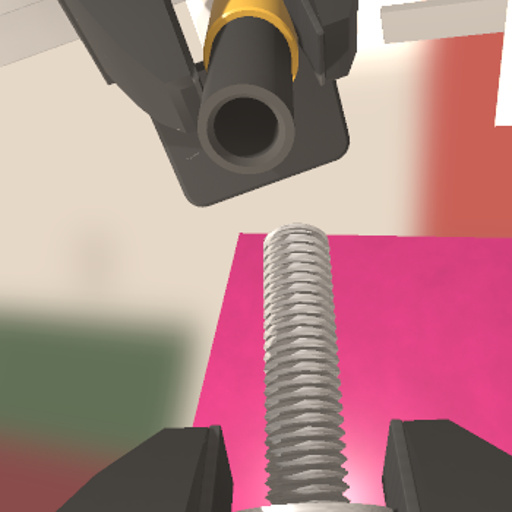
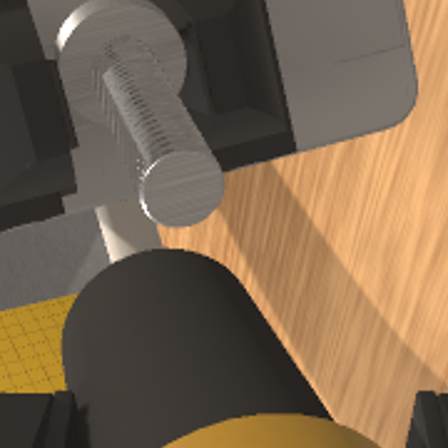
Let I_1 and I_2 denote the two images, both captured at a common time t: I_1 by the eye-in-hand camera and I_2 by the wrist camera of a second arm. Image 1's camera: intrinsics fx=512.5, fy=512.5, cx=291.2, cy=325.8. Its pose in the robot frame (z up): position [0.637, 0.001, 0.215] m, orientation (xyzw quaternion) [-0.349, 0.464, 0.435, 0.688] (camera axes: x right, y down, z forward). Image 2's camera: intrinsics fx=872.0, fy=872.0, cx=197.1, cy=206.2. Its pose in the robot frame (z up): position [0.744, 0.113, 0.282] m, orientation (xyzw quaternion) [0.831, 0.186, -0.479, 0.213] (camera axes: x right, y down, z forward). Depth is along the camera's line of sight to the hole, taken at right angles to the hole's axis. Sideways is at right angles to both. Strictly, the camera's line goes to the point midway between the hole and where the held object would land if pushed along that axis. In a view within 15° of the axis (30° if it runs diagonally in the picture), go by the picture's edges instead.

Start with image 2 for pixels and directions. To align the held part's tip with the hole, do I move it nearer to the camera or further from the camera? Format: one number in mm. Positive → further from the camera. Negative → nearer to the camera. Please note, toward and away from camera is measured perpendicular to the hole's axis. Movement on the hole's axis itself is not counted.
1.9

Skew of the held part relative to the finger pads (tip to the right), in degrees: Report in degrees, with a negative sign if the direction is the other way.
-0.6

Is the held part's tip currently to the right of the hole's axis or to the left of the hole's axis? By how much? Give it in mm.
8.5 mm right

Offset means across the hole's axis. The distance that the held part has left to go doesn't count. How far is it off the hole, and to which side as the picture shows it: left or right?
8.5 mm to the right

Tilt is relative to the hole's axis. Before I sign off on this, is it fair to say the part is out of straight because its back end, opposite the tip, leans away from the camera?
No

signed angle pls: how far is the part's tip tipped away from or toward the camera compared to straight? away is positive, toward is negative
+11.5°

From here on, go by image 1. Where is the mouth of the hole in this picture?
[246, 132]

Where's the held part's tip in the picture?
[295, 242]

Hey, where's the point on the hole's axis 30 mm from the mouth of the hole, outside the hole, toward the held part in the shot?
[238, 250]

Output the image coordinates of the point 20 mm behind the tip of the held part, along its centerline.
[301, 367]

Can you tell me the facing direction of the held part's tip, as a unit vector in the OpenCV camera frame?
[-0.03, -0.89, 0.46]

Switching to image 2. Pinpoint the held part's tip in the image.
[183, 191]

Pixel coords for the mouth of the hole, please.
[161, 341]

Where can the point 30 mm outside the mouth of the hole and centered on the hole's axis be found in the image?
[116, 225]

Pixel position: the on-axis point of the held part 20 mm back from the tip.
[148, 118]

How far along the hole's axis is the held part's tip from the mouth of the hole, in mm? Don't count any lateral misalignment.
24.6 mm

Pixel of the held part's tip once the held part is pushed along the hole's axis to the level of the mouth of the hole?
[241, 276]

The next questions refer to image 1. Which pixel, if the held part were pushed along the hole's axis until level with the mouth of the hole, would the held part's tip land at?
[292, 150]

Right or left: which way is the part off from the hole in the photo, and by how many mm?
Right, 8.1 mm

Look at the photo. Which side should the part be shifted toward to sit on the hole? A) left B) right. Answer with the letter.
A
